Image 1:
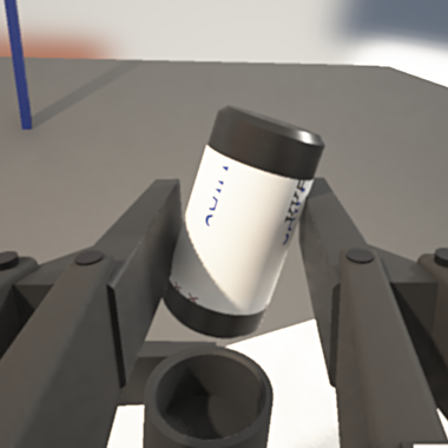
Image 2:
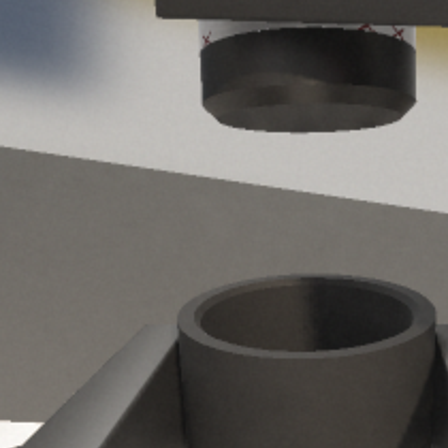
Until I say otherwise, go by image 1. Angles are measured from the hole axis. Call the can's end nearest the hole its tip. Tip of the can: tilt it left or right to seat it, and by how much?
Right by 13°

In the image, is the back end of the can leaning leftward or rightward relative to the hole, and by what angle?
Rightward, 13°

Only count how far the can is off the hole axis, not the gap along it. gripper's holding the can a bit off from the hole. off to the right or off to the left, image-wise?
to the left

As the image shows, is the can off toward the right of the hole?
No

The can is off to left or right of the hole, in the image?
Left

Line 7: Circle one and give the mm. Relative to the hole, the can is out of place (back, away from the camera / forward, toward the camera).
Forward, toward the camera, 1.4 mm

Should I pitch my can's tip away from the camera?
Yes.
